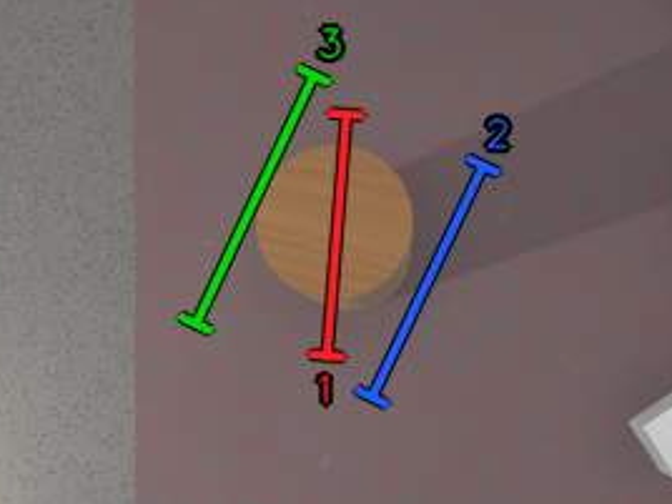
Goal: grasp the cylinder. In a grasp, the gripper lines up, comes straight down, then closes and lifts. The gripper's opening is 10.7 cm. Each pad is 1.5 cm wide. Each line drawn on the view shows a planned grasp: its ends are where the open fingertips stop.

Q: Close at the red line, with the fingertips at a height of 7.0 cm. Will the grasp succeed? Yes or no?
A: Yes
